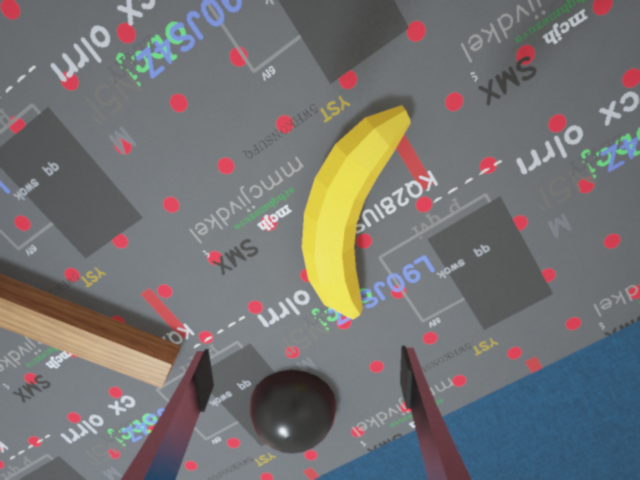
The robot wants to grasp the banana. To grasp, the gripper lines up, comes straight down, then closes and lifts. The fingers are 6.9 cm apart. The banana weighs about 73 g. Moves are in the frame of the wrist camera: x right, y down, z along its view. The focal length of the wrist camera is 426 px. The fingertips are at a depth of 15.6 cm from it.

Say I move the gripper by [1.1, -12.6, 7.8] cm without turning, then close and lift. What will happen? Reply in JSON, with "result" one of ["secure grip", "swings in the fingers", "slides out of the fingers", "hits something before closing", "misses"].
{"result": "misses"}

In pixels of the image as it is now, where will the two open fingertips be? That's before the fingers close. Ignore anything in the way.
[268, 96] and [394, 92]
